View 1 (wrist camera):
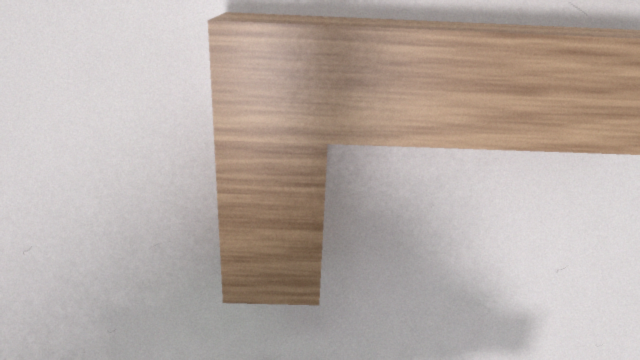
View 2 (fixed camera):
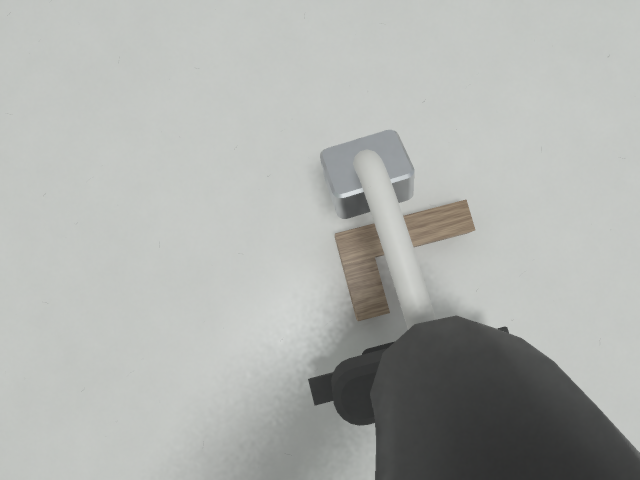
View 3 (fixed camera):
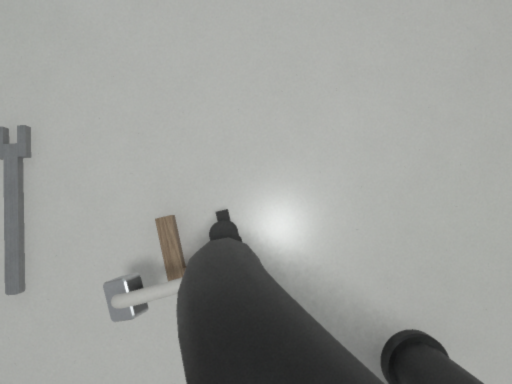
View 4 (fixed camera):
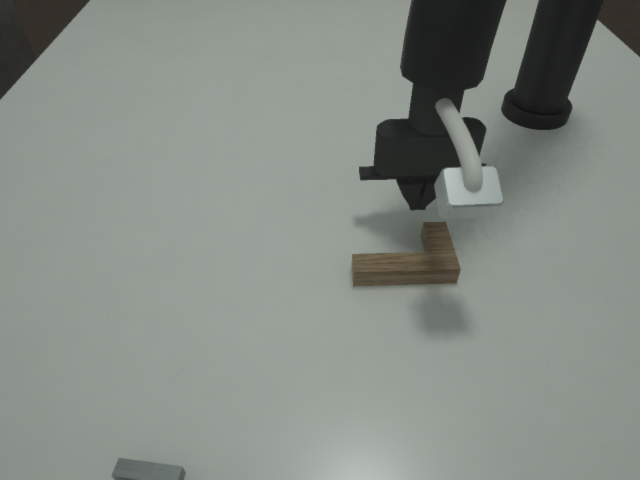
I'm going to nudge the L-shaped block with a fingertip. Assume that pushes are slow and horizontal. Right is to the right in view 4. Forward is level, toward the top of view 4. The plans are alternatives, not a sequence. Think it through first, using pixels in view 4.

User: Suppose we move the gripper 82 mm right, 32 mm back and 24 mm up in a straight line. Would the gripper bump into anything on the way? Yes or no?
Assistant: Path of the gripper's tip: [417, 207] to [507, 209]
Height above the table: 11 mm to 35 mm
Nothing is in the way.
Answer: No

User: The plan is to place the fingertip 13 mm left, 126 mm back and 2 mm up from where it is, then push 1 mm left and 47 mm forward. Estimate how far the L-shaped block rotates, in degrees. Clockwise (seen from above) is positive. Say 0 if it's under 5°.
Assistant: Center of mass: [414, 260]
Path: [422, 300] to [414, 261]
Looking along the push, its line passes 1 mm left of the center of mass.
That leaves almost no lever to turn it.
Answer: 0

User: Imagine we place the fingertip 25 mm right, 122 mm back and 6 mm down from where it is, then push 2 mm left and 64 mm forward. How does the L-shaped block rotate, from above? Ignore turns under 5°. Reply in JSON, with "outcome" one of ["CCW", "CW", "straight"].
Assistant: Center of mass: [414, 260]
Path: [462, 301] to [447, 250]
Looking along the push, its line passes 37 mm right of the center of mass.
Pushing on the right turns it counterclockwise.
Answer: {"outcome": "CCW"}
